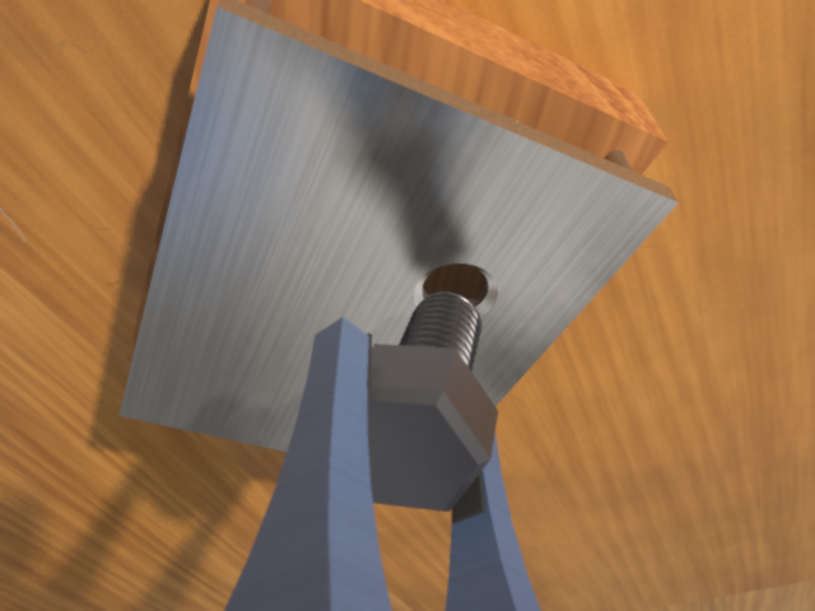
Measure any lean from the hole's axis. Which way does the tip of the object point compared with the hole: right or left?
Right

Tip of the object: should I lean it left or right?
Left.

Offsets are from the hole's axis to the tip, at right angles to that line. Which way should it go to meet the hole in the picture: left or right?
Right

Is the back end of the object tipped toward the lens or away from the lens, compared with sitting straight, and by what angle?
Toward the lens, 18°

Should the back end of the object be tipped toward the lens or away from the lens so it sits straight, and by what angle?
Away from the lens, 18°

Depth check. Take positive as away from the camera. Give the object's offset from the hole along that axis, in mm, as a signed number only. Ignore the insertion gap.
-2.9

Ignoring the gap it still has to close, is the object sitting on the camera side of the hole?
Yes
